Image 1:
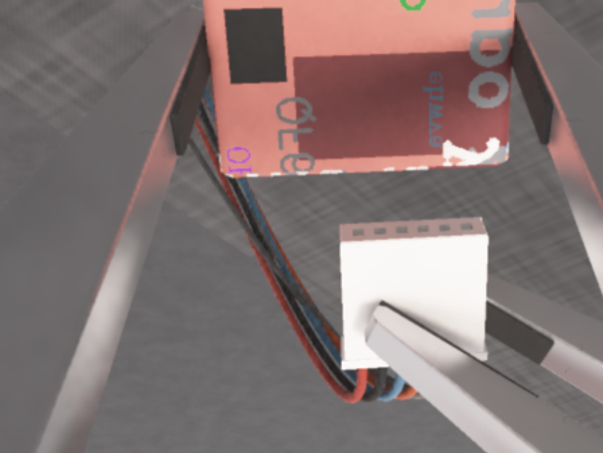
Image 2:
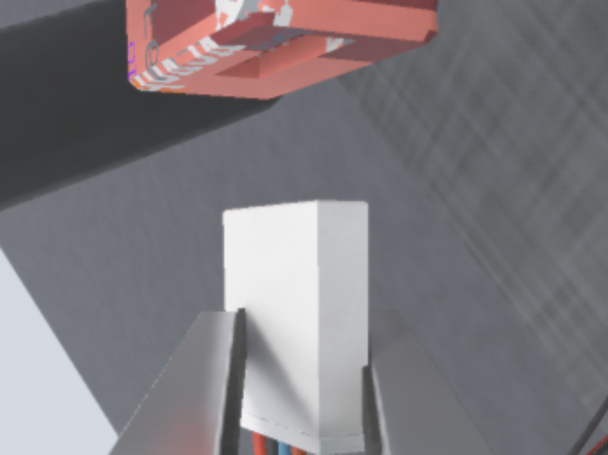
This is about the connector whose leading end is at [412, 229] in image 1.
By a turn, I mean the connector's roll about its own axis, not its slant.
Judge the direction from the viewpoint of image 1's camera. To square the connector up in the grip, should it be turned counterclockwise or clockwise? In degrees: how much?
26.5° clockwise
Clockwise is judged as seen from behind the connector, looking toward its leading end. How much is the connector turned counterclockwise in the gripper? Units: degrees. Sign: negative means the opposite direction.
-26.5
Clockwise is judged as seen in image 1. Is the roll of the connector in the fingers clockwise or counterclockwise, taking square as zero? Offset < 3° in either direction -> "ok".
counterclockwise
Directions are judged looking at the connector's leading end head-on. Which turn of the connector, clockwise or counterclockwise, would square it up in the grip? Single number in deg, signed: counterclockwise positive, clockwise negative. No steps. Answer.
-26.5
